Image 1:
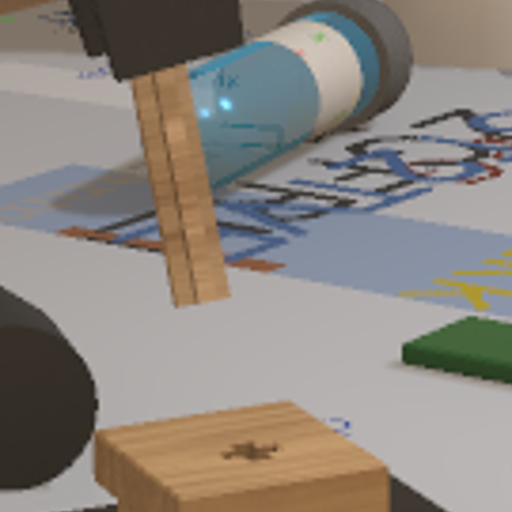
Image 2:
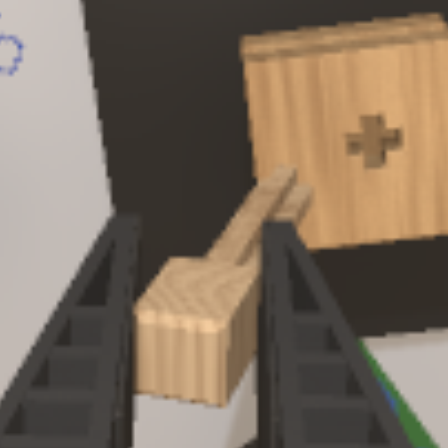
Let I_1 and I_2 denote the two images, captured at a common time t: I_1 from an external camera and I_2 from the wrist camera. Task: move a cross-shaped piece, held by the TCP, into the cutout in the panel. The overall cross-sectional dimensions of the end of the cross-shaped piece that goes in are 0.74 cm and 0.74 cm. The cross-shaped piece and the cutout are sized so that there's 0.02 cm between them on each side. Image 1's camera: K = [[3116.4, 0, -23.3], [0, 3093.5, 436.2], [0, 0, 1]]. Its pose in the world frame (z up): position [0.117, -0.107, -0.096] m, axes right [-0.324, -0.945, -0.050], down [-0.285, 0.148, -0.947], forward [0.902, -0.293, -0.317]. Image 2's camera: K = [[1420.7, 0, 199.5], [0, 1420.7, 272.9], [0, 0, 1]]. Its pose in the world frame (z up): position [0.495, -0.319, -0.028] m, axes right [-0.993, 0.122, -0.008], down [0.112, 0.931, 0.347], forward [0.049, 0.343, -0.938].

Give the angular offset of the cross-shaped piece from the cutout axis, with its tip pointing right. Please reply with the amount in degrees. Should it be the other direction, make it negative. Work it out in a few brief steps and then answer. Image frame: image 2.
Tip at [286, 191]
30 mm back along its center line: [227, 284]
If it were straight, that would be at [299, 266]
The difference has a component of 75.0 px left
At about 8.54 px/mm, that's 75.0 / 8.54 = 8.8 mm
Its rear end leans asin(8.8 / 30) = 17° that way, so its tip points right
Final answer: 17

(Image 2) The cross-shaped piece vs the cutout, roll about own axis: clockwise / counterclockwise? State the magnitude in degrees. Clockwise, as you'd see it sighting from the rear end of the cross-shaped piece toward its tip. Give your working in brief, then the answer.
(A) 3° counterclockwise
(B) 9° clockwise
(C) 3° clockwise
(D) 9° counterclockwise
Across its tip, its midline runs from [260, 187] to [313, 194]
Matched to the cutout, that would run from [260, 191] to [313, 190]
So it's rolled about 9° clockwise
Final answer: B
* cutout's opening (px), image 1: [249, 450]
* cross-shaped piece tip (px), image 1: [202, 302]
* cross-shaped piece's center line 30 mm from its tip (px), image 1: [160, 84]
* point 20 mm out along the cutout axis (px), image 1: [246, 306]
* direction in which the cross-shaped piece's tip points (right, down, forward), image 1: [0.19, 0.98, 0.06]
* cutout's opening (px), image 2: [374, 143]
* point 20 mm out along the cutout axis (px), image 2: [390, 182]
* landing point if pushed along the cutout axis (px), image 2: [280, 157]
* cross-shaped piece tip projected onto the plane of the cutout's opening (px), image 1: [205, 421]

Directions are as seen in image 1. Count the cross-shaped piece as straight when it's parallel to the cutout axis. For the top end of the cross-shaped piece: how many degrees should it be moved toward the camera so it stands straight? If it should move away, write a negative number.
+14°
